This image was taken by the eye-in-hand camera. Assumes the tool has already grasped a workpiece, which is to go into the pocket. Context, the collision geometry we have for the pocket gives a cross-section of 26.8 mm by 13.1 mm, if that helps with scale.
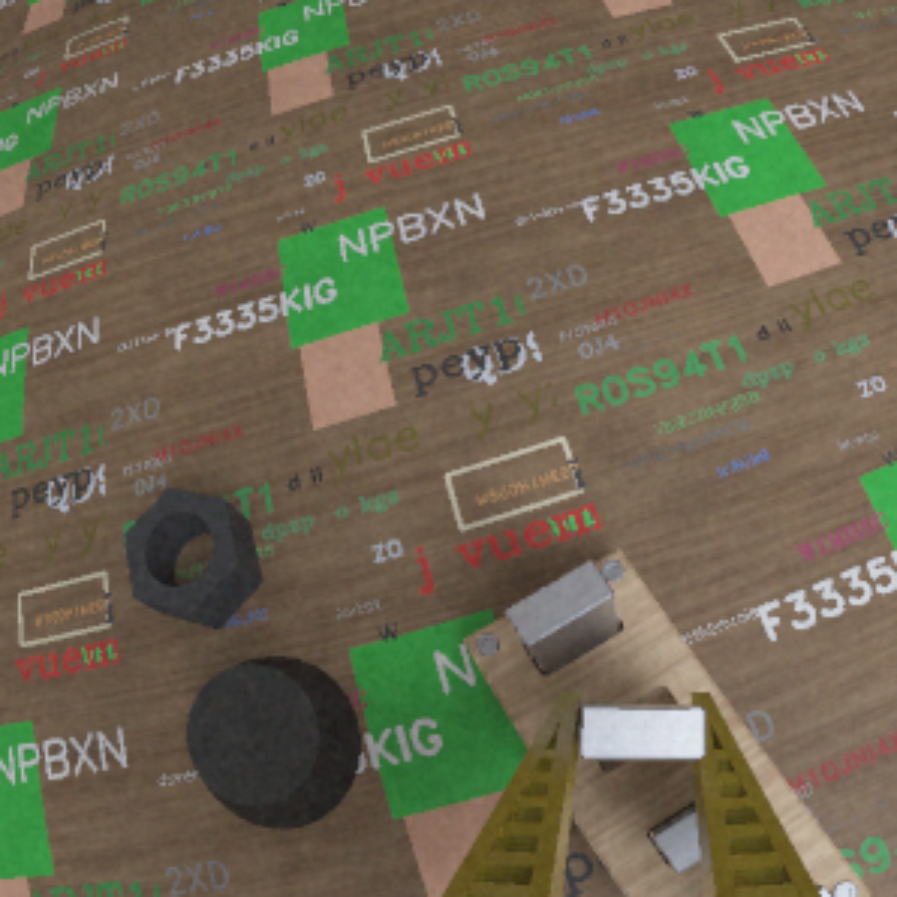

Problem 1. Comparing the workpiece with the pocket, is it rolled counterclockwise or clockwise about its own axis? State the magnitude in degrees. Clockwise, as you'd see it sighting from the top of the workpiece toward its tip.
34 degrees clockwise

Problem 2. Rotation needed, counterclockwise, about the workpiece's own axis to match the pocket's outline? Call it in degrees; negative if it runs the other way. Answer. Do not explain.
34

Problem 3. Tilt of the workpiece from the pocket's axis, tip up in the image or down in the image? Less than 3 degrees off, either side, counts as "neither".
up

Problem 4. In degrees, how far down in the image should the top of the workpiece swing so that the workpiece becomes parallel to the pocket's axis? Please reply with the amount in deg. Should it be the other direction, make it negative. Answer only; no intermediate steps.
-8

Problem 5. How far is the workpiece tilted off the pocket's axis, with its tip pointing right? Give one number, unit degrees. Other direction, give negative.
-4

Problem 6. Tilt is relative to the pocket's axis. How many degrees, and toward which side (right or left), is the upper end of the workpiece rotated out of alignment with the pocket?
4° to the right

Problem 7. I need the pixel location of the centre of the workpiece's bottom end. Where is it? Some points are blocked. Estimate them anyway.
[628, 724]

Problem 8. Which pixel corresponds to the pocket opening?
[635, 729]

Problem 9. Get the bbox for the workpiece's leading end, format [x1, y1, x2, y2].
[582, 705, 675, 742]

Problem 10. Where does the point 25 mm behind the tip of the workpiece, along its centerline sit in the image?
[634, 728]

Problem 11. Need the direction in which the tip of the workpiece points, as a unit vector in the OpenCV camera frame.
[-0.03, 0.45, 0.89]

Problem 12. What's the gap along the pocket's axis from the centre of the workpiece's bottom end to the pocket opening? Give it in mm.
Can't tell exactly when looking along the axis: about 0 to 15 mm. A look from the side would settle it.

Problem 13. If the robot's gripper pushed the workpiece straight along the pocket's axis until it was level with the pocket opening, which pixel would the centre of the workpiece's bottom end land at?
[629, 728]

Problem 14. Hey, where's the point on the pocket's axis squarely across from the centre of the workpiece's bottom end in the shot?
[634, 724]
